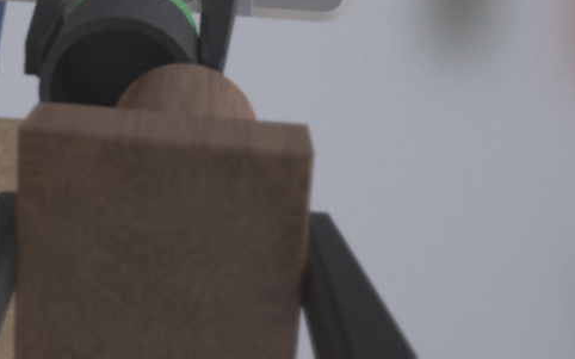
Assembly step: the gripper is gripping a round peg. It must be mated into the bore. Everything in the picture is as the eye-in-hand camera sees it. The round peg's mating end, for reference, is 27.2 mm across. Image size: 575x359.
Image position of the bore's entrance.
(118, 94)

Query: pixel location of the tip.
(184, 134)

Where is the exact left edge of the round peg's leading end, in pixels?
(112, 122)

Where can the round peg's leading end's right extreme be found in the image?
(257, 147)

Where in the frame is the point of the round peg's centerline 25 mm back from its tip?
(173, 187)

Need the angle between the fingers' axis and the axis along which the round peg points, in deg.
5 degrees

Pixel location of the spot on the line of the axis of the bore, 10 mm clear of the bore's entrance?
(113, 113)

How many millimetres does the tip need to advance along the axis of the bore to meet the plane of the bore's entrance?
17.1 mm

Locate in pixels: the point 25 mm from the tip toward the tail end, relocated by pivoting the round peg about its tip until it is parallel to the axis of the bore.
(182, 200)

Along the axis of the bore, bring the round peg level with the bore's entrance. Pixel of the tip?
(185, 100)

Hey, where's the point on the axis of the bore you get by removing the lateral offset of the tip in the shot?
(110, 128)

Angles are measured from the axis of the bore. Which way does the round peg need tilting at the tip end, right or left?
Left

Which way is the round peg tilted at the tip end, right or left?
Right

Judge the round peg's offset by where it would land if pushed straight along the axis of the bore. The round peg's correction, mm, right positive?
-13.7 mm

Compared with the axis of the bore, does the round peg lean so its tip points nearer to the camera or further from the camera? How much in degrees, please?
Further, 4 degrees
